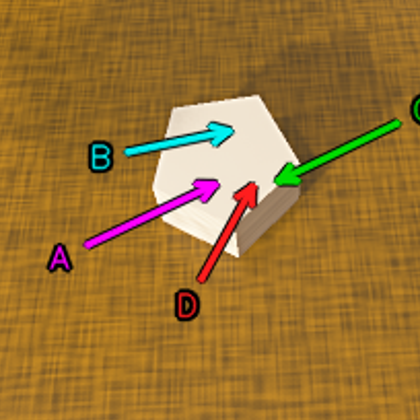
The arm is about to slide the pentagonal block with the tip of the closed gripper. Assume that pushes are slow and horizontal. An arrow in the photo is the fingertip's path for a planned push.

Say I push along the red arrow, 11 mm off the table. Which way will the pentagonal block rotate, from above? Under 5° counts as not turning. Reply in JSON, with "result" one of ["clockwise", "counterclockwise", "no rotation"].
{"result": "counterclockwise"}

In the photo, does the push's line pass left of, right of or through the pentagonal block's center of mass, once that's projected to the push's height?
Right of it

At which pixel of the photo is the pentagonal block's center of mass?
(226, 172)

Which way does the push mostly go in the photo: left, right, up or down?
up
